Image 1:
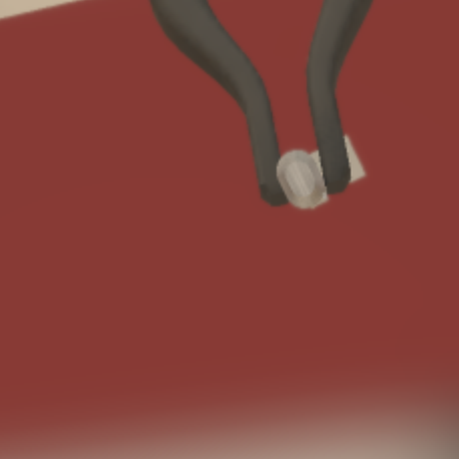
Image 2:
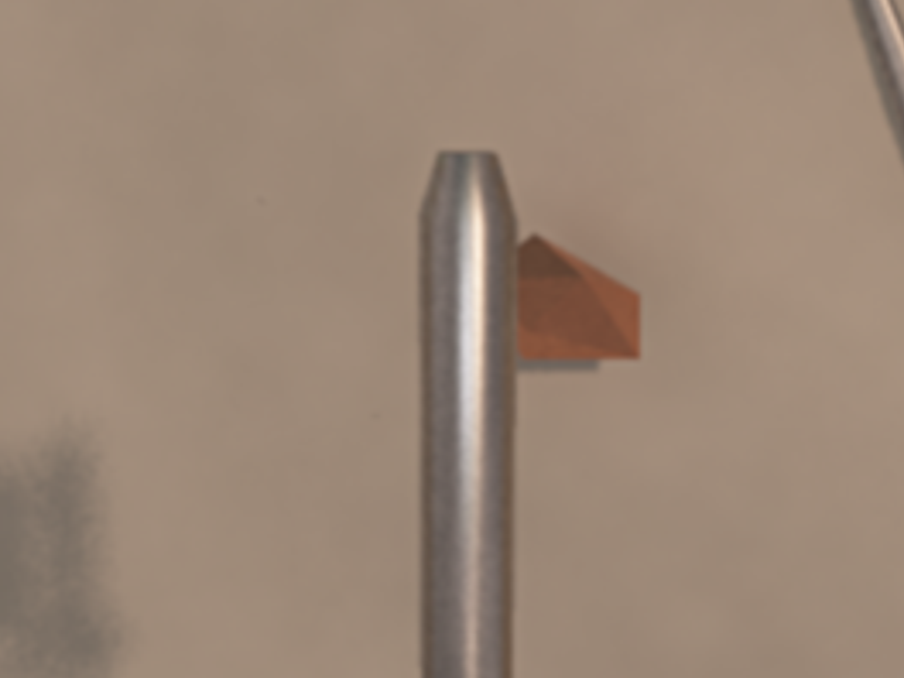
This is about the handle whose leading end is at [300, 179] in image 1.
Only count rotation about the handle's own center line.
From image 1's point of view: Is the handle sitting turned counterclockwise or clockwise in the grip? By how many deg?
counterclockwise, 16°
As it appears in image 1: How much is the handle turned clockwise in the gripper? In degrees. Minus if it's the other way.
-16
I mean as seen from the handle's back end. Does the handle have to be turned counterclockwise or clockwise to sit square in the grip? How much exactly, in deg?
counterclockwise, 16°
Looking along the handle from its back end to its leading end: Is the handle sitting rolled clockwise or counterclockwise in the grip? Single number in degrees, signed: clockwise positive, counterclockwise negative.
16
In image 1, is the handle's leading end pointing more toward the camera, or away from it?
toward
